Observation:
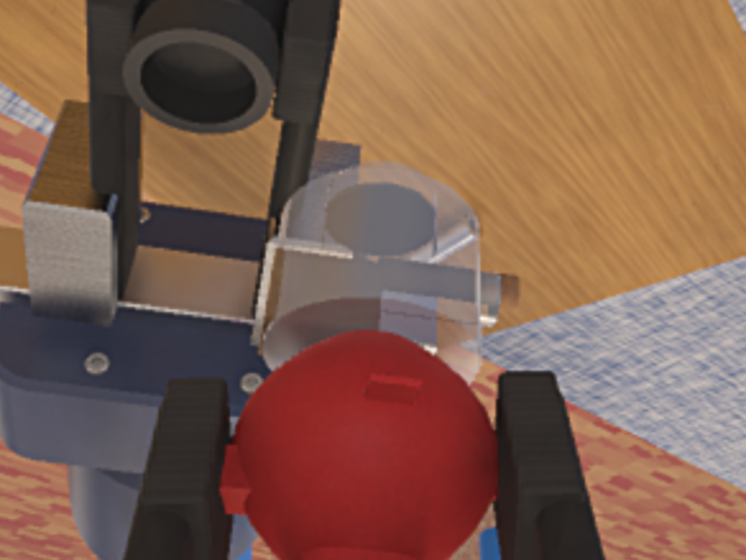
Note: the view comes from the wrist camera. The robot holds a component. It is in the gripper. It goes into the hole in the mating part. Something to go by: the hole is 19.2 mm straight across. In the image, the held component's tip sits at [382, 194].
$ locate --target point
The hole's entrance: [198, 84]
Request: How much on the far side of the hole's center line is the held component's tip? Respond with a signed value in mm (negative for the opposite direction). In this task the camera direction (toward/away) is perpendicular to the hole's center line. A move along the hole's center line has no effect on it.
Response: 7.1
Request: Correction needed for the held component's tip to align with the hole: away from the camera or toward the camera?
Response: toward
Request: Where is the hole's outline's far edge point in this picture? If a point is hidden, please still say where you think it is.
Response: [196, 123]
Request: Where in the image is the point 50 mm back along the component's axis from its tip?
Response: [362, 500]
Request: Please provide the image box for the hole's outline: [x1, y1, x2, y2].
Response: [140, 42, 256, 123]
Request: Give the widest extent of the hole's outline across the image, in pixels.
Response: 119 px
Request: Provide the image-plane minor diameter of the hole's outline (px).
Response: 79 px
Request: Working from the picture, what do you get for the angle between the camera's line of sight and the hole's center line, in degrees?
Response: 47.4 deg
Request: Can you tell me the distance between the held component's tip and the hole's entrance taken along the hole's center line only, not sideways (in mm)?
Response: 11.6 mm
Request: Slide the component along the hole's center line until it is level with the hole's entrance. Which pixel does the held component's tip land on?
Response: [385, 141]
